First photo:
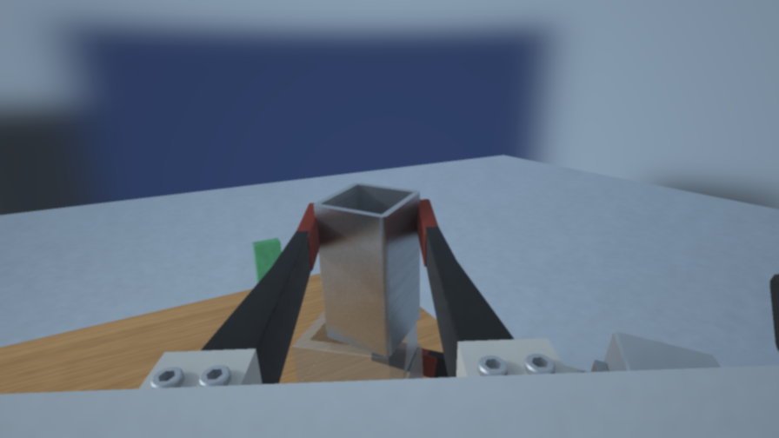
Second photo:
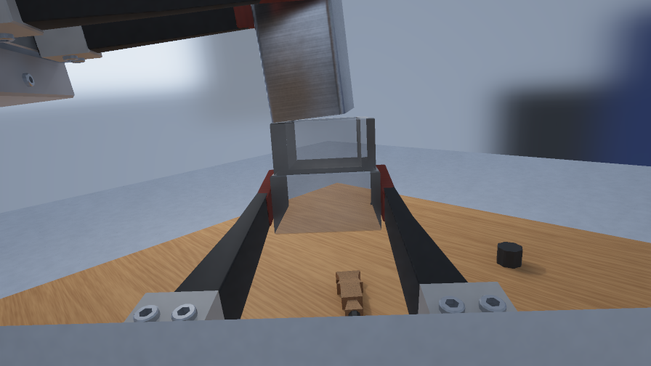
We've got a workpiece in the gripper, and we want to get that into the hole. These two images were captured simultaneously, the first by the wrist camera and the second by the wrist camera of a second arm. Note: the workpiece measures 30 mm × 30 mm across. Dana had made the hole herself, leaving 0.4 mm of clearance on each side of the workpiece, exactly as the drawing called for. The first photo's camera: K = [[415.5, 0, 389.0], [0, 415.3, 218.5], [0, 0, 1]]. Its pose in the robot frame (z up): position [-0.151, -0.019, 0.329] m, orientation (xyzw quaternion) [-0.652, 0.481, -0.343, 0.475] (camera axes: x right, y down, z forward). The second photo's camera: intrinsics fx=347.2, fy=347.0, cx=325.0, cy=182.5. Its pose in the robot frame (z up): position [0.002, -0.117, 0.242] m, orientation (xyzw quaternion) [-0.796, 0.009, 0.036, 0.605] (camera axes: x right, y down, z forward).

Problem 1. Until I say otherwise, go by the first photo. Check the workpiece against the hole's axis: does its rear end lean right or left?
right
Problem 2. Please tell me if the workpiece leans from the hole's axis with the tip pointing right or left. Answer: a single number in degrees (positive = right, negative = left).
-2
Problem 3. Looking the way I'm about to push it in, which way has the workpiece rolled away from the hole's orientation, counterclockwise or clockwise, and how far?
Clockwise, 11°.
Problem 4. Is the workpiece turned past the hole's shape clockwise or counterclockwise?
clockwise
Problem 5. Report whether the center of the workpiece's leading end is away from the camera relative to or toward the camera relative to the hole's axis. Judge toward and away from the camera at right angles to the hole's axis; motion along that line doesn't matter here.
toward
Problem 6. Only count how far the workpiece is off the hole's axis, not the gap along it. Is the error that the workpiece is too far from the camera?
No
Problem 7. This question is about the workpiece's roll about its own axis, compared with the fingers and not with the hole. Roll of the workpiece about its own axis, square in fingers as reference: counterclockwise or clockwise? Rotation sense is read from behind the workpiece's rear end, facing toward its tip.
clockwise
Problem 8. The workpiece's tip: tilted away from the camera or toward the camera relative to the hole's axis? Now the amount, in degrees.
6 deg away
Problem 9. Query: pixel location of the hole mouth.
(357, 324)
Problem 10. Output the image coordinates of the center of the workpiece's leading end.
(374, 325)
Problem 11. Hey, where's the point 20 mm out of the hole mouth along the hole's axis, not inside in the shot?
(353, 282)
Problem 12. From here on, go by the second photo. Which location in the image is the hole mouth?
(323, 119)
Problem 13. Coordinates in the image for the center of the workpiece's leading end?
(315, 114)
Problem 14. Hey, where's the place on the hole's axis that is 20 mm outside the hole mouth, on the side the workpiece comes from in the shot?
(321, 73)
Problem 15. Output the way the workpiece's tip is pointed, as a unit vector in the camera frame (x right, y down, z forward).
[0.14, 0.95, 0.27]
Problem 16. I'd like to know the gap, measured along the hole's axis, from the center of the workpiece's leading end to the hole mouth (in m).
0.002
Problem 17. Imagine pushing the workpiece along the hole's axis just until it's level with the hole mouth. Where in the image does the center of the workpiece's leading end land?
(315, 120)
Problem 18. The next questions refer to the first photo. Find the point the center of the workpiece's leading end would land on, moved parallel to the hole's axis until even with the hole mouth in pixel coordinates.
(375, 330)
